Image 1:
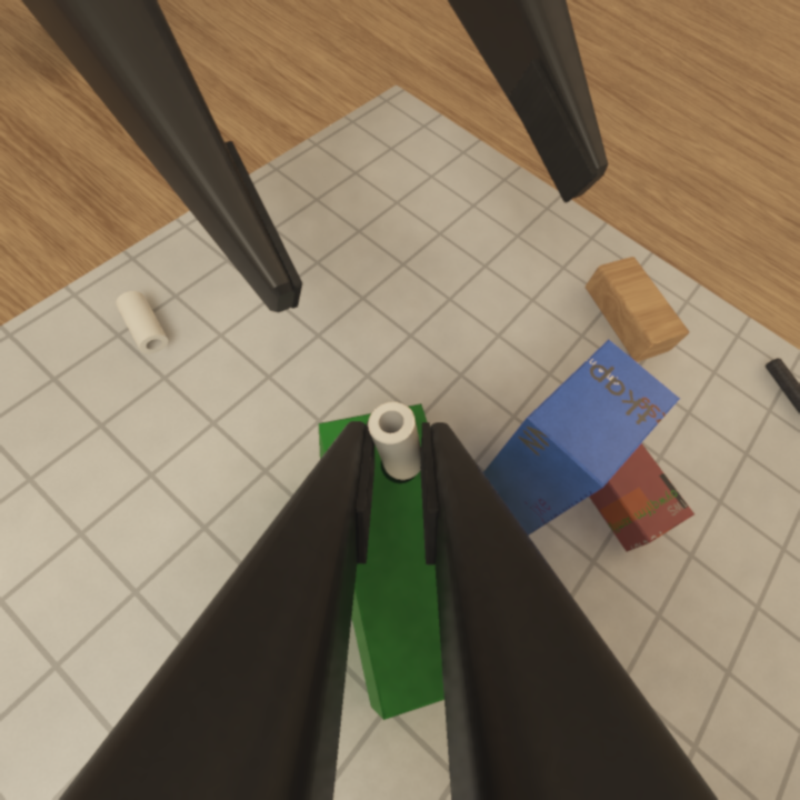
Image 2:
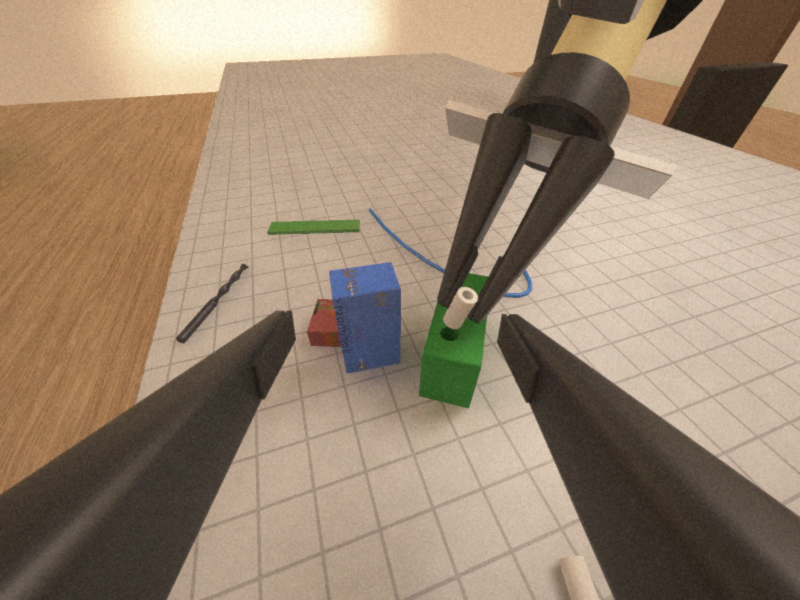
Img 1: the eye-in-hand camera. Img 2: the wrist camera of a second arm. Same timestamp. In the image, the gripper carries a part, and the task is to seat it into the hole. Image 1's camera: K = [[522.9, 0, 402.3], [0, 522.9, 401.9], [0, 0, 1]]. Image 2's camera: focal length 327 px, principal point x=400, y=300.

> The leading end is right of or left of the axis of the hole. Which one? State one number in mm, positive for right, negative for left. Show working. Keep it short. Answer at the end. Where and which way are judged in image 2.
Leading end at x=452, y=320, hole at x=449, y=333
Gap along the axis ≈ 9.0 mm
Pushed straight in, it lands at x=450, y=331
Its miss has a component of 1.0 px right
Scale that way ≈ 1.78 px/mm
Offset = 1.0 / 1.78 = 0.6 mm
Answer: 0.6

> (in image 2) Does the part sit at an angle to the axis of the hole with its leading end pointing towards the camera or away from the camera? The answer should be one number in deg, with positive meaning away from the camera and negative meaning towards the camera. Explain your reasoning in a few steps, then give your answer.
Leading end at x=452, y=320
20 mm back along its center line: x=465, y=299
If it were straight, that would be at x=457, y=294
The difference has a component of 2.7 px towards the camera
At about 1.32 px/mm, that's 2.7 / 1.32 = 2.0 mm
Its tail end leans asin(2.0 / 20) = 6° that way, so its leading end points away from the camera
Answer: 6

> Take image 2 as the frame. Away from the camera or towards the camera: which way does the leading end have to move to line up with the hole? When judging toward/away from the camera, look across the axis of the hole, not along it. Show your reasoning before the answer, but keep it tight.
Image 2: leading end at x=452, y=320, hole at x=449, y=333
Image 1: leading end at x=403, y=460, hole at x=399, y=465
Let g be the gap along the axis, d the offset away from image 2's camera, and s the offset to the right in image 2
s ≈ 0.6 mm
In image 2 it looks 7.3 mm out along the axis: 0.66 g + 0.75 d = 7.3
In image 1 it looks 1.6 mm out along the axis: 0.36 g - 0.76 d - 0.54 s = 1.6
Solving: g = 9.1 mm, d = 1.8 mm
Answer: towards

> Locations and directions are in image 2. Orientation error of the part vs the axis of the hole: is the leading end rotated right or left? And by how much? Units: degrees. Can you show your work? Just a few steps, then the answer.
Leading end at x=452, y=320
20 mm back along its center line: x=465, y=299
If it were straight, that would be at x=457, y=294
The difference has a component of 8.9 px right
At about 2.01 px/mm, that's 8.9 / 2.01 = 4.4 mm
Its tail end leans asin(4.4 / 20) = 13° that way, so its leading end points left
Answer: 13 degrees left
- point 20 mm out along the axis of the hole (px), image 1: x=409, y=438
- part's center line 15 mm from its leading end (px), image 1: x=396, y=436
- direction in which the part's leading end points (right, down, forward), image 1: [0.12, 0.47, 0.87]
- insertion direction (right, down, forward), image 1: [-0.12, 0.44, 0.89]
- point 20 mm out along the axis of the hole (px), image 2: x=453, y=308
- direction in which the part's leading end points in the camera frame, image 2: [-0.20, 0.60, 0.78]
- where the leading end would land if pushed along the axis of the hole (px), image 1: x=399, y=471
